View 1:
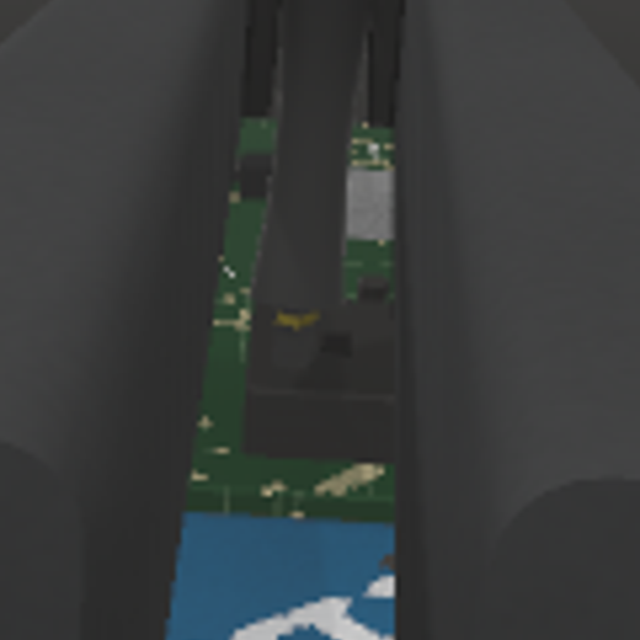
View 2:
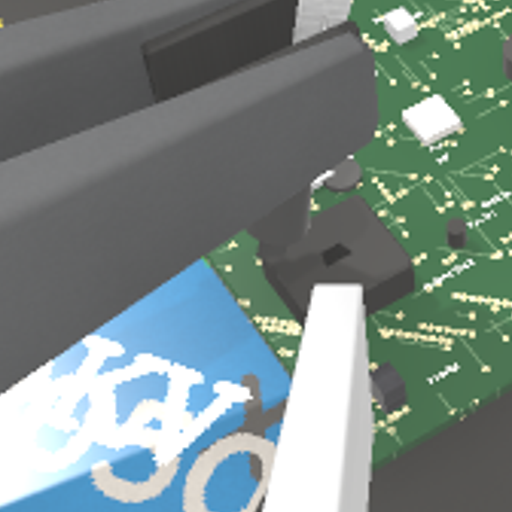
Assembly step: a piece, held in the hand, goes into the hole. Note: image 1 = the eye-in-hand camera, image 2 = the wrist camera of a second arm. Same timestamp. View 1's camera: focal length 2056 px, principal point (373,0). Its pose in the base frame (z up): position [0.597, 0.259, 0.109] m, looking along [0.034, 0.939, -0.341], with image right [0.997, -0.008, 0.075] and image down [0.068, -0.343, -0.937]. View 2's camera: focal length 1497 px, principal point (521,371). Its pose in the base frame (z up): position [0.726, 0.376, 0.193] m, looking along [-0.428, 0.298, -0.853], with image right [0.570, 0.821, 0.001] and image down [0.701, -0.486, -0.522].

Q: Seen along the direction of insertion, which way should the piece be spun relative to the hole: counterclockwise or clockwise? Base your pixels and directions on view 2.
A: It should be spun counterclockwise.
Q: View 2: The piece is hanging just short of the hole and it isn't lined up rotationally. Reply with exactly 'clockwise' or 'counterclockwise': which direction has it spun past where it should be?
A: clockwise
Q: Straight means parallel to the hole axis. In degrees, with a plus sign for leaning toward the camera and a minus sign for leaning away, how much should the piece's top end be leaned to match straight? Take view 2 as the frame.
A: +5°
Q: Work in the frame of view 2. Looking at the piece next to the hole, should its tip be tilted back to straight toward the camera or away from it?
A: Its tip should be tilted back away from the camera.
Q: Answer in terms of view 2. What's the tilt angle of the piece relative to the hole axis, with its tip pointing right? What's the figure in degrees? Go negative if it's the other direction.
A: -18
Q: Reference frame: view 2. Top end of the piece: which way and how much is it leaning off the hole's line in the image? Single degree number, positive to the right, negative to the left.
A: 18°
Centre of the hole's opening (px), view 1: (336,343)
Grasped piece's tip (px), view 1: (290,364)
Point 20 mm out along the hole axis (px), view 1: (351,148)
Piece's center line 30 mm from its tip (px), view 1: (324,30)
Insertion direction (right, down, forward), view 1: [-0.08, 0.94, 0.34]
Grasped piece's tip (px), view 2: (269,251)
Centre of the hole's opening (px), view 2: (334,253)
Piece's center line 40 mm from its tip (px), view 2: (316,37)
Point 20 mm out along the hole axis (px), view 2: (319,167)
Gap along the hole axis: 2 mm
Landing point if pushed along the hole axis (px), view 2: (271,261)
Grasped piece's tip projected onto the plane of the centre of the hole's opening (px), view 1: (288,387)
